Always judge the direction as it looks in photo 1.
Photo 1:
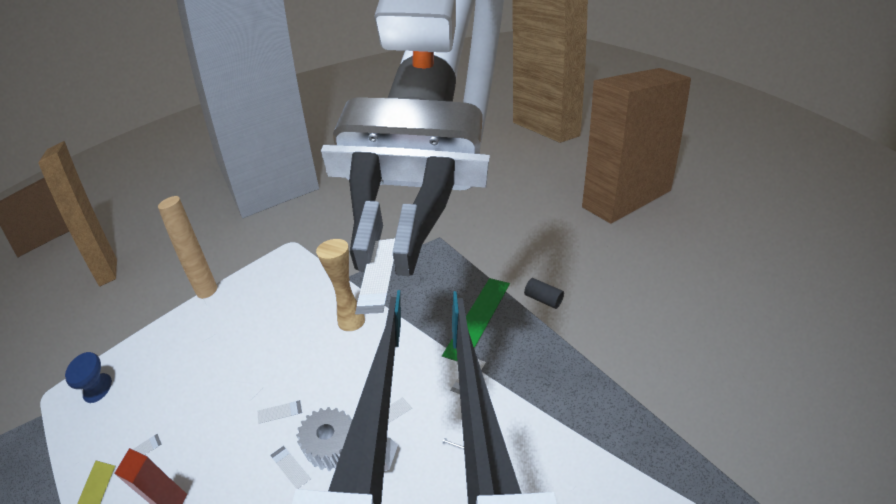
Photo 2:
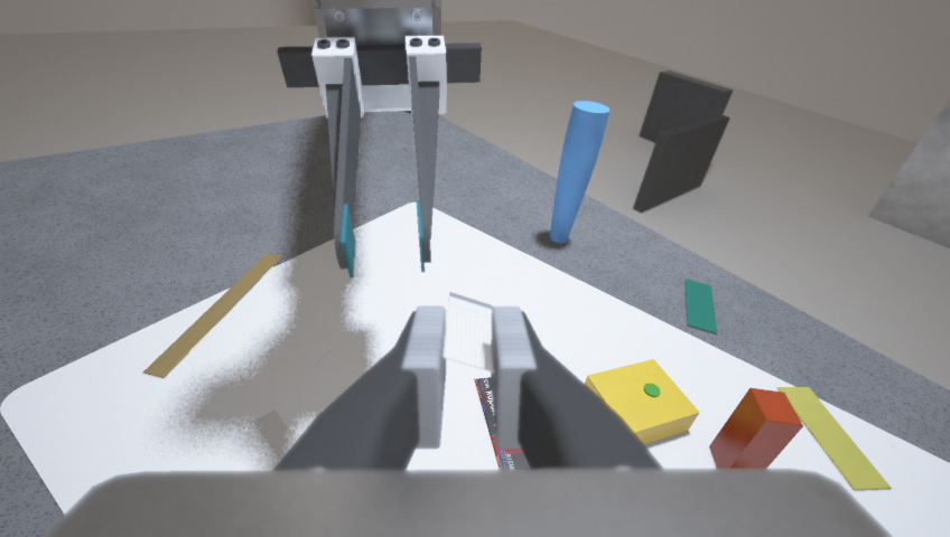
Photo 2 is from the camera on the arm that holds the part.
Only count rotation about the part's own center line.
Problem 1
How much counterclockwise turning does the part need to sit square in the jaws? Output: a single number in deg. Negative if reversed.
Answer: -19

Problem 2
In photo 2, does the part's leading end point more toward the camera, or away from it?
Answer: away
